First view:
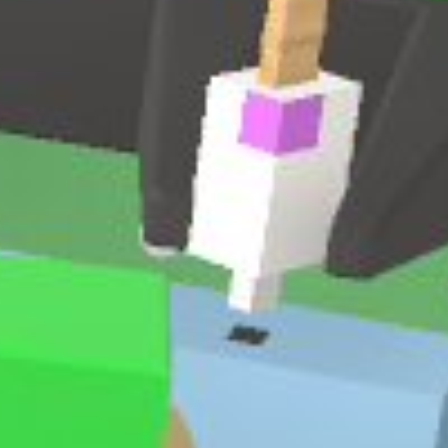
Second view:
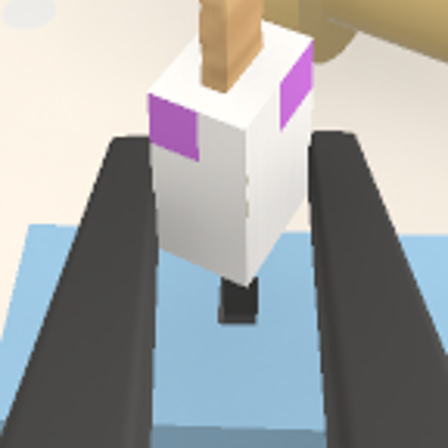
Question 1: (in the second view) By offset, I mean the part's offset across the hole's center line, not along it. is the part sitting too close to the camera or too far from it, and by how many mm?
too far from the camera, 1.6 mm
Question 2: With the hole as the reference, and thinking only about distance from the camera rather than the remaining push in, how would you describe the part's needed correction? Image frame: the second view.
Closer to the camera
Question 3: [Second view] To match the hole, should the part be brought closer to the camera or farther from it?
Closer
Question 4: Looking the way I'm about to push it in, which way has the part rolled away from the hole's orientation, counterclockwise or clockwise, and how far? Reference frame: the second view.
Clockwise, 26°.
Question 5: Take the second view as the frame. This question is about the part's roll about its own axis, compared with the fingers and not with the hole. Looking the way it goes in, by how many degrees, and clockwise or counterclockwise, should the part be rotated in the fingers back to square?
It should be rotated 30° counterclockwise back to square.
